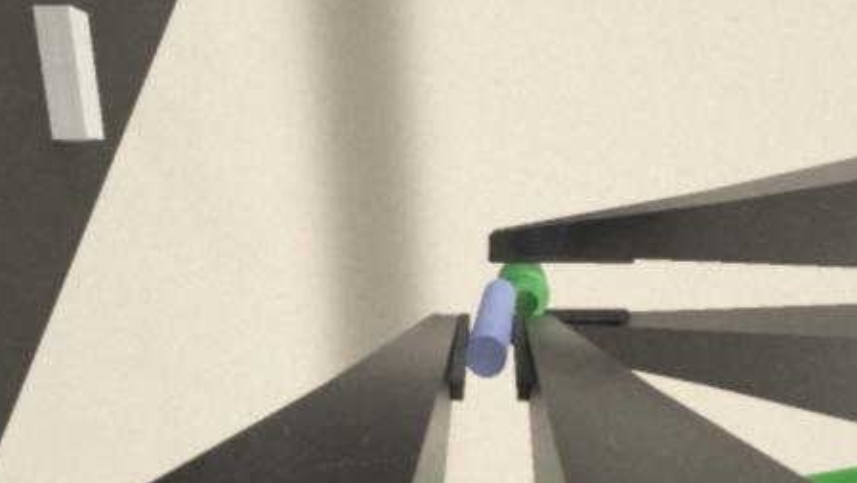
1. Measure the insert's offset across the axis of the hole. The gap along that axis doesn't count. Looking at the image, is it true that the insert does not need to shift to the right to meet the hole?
No

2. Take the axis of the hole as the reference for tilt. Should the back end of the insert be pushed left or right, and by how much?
Right, 4°

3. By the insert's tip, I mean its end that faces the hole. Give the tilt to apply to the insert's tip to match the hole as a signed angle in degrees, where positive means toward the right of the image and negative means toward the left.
-4°

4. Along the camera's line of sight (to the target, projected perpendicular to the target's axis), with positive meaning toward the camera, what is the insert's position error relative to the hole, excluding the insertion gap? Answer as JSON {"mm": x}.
{"mm": 3.8}

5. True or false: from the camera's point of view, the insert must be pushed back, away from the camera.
True
